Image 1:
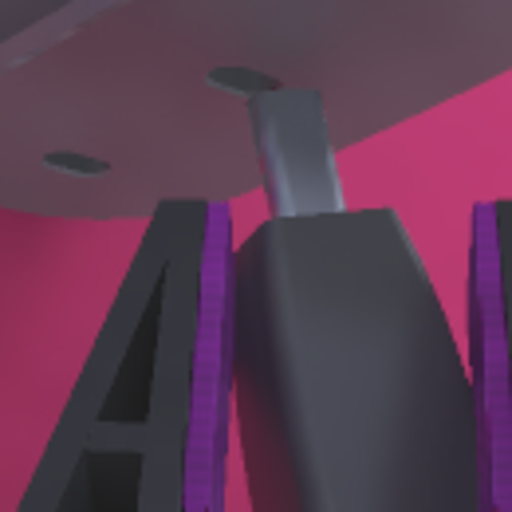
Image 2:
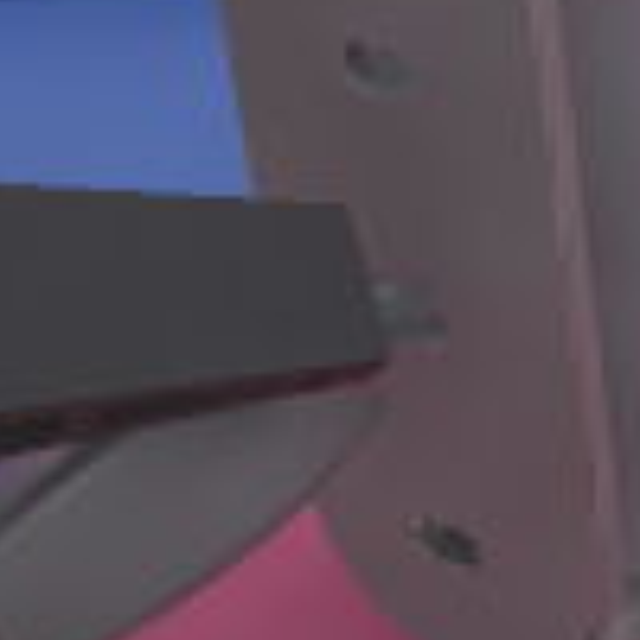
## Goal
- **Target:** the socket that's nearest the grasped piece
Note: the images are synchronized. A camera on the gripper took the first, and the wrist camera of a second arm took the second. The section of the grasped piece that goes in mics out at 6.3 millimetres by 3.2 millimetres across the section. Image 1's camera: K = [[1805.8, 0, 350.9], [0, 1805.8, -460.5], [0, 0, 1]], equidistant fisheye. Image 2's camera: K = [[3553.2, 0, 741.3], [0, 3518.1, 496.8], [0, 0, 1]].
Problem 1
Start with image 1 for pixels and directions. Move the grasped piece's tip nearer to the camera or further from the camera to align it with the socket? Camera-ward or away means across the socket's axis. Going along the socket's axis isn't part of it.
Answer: Further
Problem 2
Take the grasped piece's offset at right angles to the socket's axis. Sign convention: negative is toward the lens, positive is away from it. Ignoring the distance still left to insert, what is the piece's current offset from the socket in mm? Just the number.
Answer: -1.0
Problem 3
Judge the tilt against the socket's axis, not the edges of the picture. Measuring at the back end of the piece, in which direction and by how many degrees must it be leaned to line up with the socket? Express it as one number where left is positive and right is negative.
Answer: +6.9°
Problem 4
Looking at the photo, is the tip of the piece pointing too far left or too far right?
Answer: It's pointing too far left.
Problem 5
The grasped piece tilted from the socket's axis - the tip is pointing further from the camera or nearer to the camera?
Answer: Nearer
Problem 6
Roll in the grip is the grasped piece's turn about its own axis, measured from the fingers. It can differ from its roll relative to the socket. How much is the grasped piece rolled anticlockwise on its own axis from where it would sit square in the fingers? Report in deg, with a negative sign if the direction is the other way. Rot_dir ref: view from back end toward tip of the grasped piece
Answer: -20.2
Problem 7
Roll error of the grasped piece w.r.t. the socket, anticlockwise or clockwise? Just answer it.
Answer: Anticlockwise
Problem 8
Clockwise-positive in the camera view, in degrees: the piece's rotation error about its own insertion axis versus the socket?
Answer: -25.8°
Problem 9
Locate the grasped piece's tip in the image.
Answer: [283, 96]
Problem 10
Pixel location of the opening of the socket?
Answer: [243, 82]
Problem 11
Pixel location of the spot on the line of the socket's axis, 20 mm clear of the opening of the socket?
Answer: [259, 307]
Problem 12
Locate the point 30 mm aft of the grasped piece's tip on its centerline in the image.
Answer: [360, 444]
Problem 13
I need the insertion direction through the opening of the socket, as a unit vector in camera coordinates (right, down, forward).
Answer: [-0.09, -0.74, 0.67]
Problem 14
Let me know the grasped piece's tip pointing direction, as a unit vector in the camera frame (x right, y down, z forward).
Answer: [-0.21, -0.77, 0.61]
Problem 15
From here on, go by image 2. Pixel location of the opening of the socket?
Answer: [411, 317]
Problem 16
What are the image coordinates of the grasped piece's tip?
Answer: [405, 301]
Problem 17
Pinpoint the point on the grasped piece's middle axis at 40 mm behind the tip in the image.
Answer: [87, 533]
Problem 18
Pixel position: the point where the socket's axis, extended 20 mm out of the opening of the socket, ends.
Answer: [240, 427]
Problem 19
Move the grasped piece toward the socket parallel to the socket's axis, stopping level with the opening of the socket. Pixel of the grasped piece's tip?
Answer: [421, 291]
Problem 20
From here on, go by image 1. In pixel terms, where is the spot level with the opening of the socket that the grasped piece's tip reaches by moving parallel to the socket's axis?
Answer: [281, 74]
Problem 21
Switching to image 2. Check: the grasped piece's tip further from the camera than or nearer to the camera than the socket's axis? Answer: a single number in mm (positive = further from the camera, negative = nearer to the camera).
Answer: -3.1
